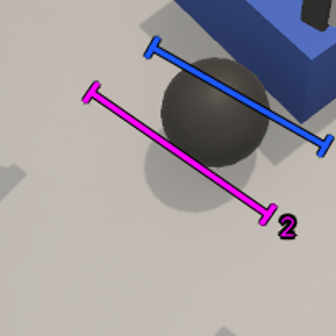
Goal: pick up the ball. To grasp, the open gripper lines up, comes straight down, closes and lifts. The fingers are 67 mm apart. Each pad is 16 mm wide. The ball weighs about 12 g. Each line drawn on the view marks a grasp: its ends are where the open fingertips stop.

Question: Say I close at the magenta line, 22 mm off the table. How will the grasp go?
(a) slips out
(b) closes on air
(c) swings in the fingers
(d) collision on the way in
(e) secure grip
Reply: a
